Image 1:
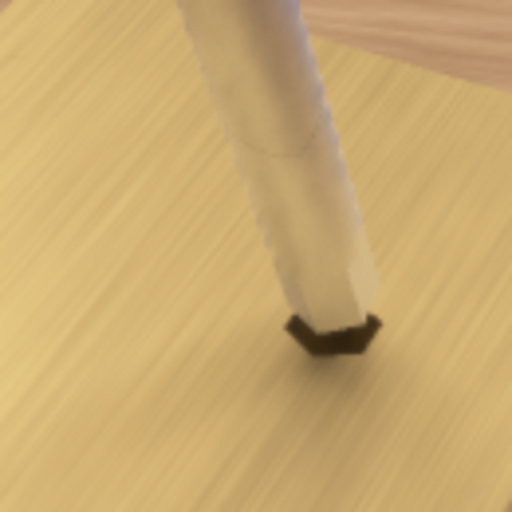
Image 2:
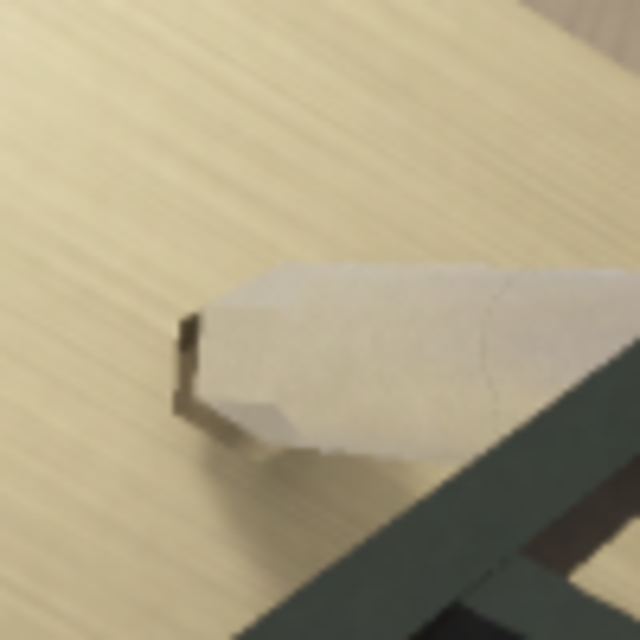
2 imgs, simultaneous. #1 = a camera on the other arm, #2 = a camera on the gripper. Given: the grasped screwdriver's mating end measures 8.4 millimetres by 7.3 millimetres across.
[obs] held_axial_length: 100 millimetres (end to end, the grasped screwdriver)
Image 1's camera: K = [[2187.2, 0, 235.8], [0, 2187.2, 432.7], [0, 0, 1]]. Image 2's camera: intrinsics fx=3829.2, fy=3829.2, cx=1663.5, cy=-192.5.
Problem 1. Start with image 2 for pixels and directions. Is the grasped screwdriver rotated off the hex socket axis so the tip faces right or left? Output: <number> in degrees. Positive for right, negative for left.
-17
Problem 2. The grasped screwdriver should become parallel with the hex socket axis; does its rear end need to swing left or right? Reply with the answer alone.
Left
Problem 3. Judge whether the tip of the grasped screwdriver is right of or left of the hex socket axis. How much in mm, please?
Left, 0.1 mm
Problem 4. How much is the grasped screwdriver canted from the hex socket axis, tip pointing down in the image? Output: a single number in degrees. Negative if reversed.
-12
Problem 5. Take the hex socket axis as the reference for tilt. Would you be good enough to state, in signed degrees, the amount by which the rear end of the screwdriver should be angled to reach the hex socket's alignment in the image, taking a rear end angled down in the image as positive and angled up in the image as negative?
-12°
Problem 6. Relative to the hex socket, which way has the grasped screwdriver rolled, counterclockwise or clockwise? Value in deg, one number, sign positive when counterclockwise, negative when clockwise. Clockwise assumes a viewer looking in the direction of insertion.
2
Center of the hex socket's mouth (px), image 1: (333,325)
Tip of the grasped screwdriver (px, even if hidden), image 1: (335,297)
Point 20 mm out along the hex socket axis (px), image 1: (342,150)
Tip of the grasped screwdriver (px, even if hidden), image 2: (271,352)
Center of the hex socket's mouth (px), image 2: (263,369)
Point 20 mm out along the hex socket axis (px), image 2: (328,269)
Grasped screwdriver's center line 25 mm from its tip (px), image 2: (513,368)
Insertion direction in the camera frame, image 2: [-0.44, 0.34, 0.83]
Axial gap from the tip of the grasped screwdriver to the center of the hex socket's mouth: 3.4 mm
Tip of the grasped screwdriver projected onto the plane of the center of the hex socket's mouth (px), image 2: (261,368)
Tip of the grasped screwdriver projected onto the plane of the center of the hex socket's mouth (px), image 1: (333,325)
